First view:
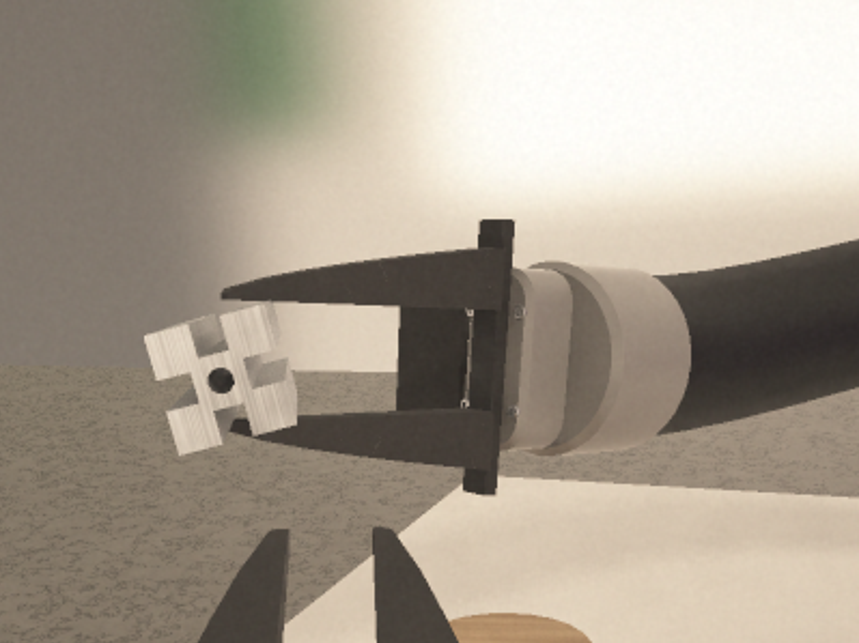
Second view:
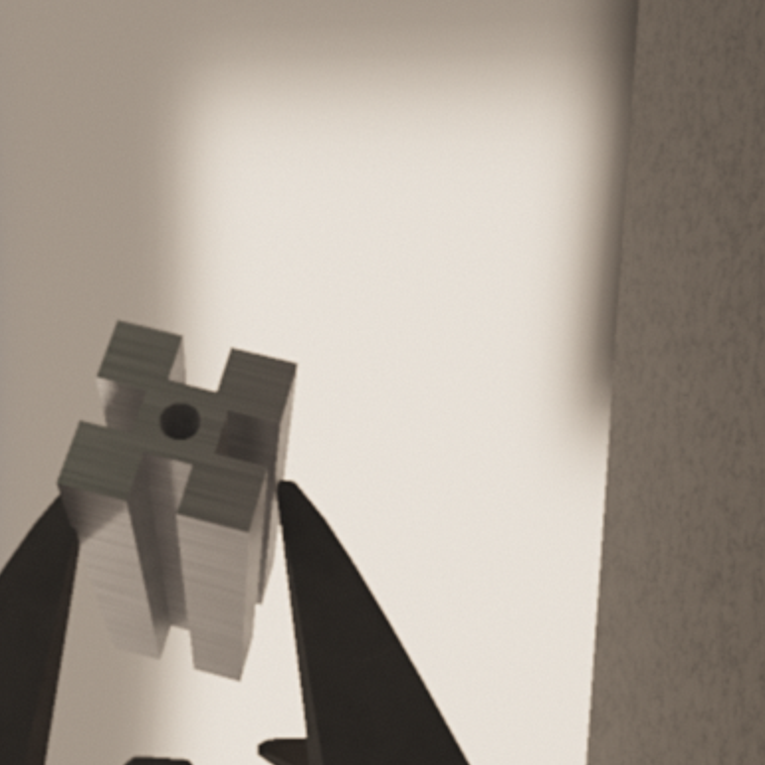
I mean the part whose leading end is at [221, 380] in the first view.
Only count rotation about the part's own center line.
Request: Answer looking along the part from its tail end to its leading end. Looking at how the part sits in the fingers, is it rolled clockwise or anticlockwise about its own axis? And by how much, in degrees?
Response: clockwise, 17 degrees
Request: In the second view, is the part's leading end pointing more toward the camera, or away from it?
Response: away
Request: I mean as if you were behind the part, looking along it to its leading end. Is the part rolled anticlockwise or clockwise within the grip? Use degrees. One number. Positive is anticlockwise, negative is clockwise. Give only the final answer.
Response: -17
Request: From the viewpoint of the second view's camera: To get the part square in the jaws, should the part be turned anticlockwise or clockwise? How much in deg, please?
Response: anticlockwise, 17 degrees
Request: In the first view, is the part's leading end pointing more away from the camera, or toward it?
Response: toward
